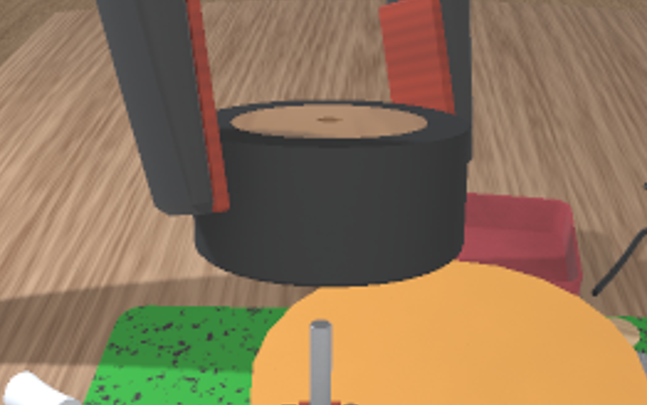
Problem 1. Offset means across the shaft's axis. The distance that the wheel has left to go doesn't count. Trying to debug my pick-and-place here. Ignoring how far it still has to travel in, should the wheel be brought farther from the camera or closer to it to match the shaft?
Closer

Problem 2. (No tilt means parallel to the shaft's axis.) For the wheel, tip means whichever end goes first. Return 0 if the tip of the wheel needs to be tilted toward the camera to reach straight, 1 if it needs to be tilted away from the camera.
1

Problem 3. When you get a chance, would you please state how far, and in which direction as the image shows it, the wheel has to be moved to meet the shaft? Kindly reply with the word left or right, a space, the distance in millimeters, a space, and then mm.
left 1.3 mm
